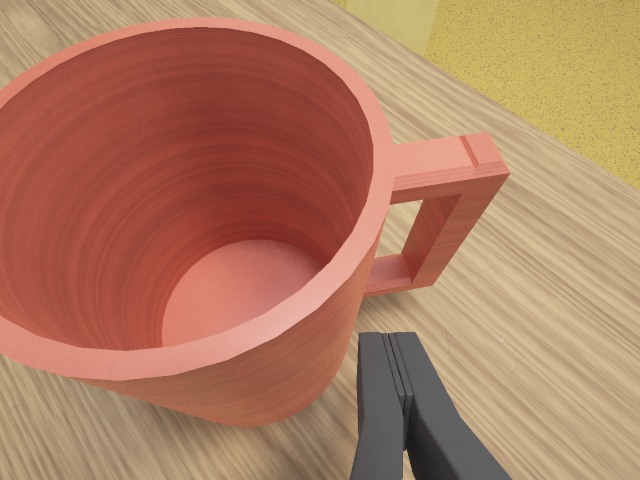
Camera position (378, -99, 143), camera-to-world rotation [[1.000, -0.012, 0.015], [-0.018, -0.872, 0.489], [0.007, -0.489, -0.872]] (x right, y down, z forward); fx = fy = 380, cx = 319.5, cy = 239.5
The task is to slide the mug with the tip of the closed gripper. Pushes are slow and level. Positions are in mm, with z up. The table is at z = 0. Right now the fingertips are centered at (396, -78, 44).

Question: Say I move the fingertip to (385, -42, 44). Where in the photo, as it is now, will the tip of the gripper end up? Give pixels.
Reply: (335, 235)

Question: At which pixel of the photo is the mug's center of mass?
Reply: (255, 273)

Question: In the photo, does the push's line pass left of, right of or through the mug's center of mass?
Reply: Right of it

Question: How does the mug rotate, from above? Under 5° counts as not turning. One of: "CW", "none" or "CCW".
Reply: CCW
